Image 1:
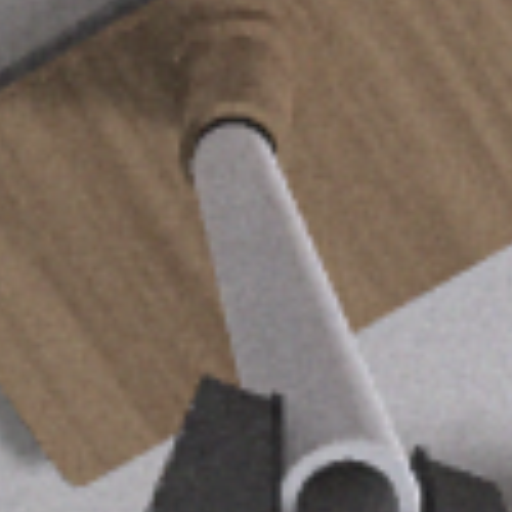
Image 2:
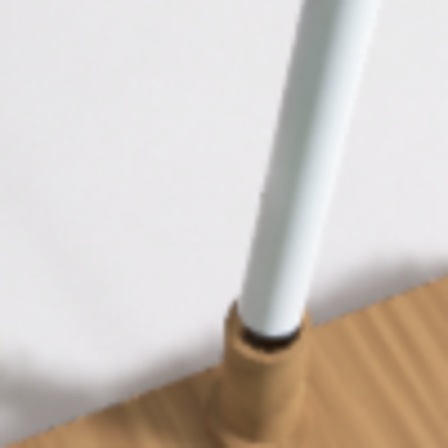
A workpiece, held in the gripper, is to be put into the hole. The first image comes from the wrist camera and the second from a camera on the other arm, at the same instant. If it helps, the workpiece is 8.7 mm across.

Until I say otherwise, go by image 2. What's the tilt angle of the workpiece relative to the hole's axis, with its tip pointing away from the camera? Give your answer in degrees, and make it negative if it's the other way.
-11
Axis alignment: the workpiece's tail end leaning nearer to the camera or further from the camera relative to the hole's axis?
further
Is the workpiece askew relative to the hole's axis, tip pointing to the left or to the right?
left
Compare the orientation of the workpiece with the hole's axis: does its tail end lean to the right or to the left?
right
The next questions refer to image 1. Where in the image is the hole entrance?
(234, 155)
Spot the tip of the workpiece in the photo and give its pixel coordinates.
(233, 165)
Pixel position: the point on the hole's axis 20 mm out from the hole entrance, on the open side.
(228, 220)
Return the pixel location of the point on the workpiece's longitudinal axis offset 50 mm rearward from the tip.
(261, 252)
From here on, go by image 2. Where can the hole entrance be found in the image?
(268, 324)
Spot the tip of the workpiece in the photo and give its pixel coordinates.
(269, 311)
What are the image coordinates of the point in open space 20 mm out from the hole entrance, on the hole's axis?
(275, 245)
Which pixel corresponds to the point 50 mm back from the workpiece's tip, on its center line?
(332, 34)
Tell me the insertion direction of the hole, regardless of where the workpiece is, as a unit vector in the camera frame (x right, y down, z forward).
[0.10, 0.58, 0.81]
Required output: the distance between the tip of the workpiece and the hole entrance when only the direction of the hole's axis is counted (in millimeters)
3.5 mm
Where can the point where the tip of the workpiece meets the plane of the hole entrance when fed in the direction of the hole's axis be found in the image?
(267, 324)
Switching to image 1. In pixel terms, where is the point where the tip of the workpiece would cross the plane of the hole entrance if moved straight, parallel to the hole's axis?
(234, 154)
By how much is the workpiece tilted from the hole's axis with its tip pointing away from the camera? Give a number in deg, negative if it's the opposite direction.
11
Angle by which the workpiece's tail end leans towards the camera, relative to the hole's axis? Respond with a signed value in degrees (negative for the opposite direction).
11
